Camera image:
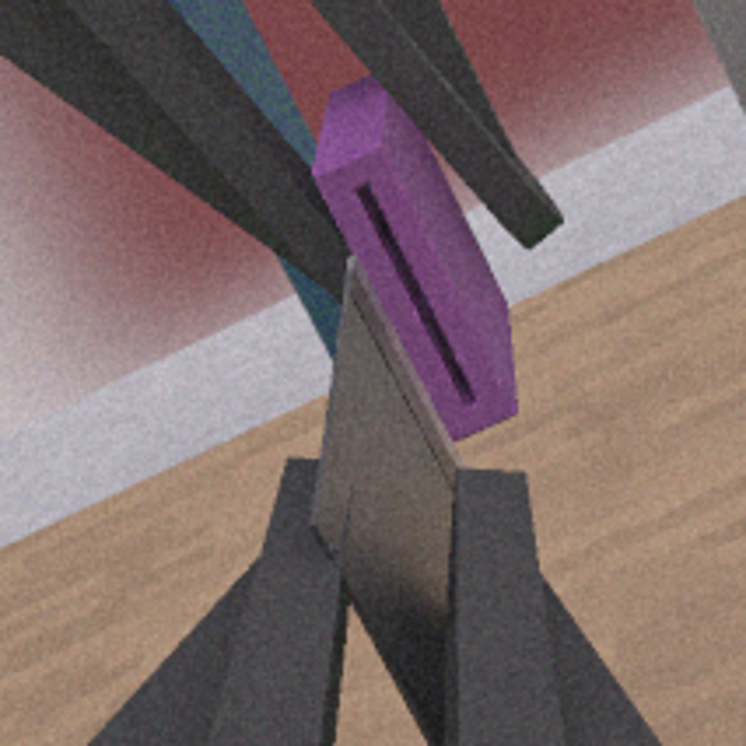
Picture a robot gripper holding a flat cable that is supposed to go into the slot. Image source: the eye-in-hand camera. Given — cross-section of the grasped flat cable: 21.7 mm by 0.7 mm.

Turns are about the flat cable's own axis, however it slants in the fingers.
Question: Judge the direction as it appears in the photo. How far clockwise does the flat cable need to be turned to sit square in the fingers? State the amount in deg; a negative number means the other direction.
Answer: 29
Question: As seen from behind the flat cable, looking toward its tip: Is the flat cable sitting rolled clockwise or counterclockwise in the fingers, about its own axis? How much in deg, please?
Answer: 29° counterclockwise
